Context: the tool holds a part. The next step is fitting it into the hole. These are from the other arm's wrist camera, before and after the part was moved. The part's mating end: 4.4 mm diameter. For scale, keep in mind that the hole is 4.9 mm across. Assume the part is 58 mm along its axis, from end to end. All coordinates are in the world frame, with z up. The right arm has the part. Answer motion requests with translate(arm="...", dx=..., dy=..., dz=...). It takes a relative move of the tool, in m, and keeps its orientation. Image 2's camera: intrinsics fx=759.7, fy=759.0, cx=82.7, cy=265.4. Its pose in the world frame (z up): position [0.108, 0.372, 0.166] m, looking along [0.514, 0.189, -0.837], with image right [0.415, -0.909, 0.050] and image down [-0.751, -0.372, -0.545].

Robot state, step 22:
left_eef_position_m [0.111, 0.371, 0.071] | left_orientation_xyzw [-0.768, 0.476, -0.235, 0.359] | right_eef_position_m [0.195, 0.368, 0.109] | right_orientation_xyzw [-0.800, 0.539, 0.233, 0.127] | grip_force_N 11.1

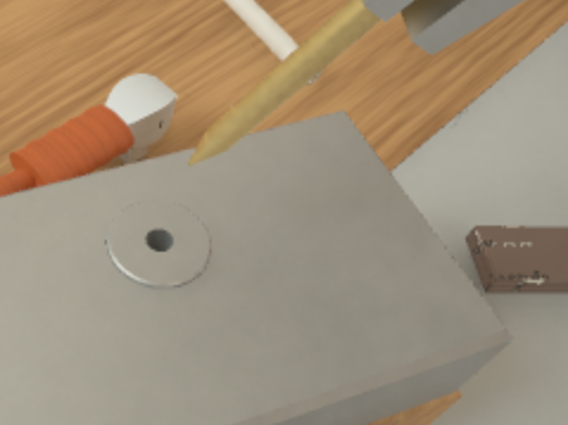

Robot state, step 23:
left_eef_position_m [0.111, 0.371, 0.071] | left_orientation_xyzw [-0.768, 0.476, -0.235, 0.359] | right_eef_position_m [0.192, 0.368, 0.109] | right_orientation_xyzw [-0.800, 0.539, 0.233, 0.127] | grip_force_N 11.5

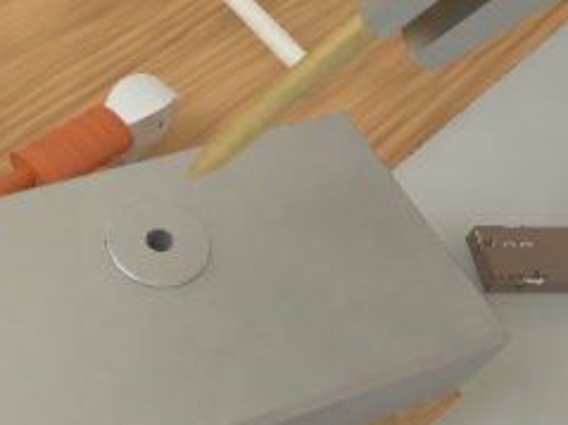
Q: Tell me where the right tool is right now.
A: [0.192, 0.368, 0.109]

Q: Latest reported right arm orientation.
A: [-0.800, 0.539, 0.233, 0.127]

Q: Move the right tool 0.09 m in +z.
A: translate(arm="right", dx=0.000, dy=0.000, dz=0.090)
